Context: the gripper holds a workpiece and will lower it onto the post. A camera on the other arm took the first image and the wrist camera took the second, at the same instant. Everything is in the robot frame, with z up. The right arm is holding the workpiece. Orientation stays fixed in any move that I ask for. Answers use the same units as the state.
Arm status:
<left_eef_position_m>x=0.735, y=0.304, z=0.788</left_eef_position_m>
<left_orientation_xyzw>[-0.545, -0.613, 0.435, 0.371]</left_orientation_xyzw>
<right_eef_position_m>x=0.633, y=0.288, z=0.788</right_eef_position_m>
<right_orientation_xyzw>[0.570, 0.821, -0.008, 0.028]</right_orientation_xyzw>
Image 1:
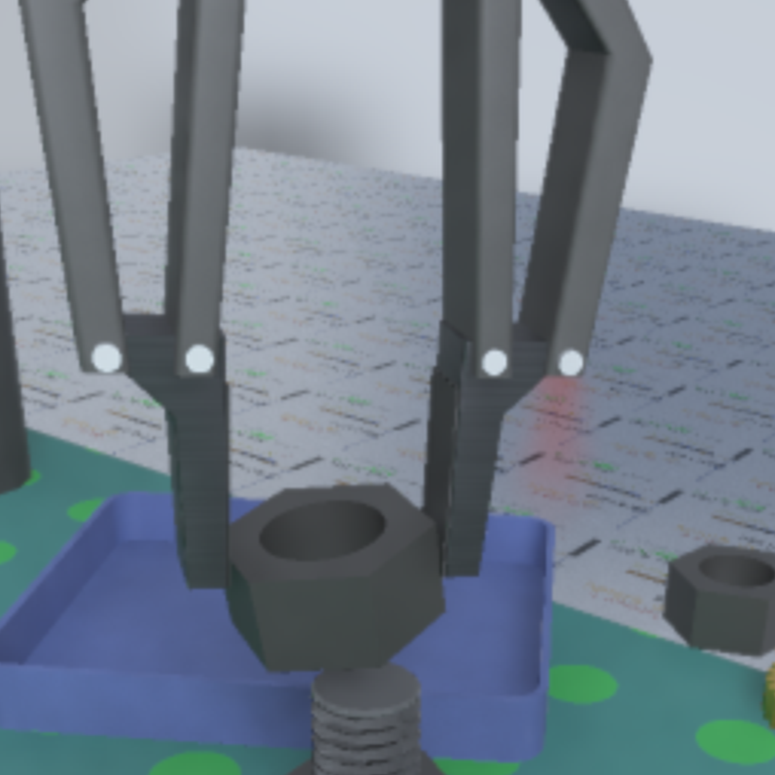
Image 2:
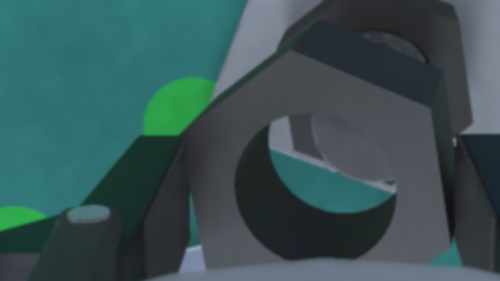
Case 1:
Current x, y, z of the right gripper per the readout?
x=0.633, y=0.288, z=0.788
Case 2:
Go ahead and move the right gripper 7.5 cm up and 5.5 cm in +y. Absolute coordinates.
x=0.633, y=0.343, z=0.863
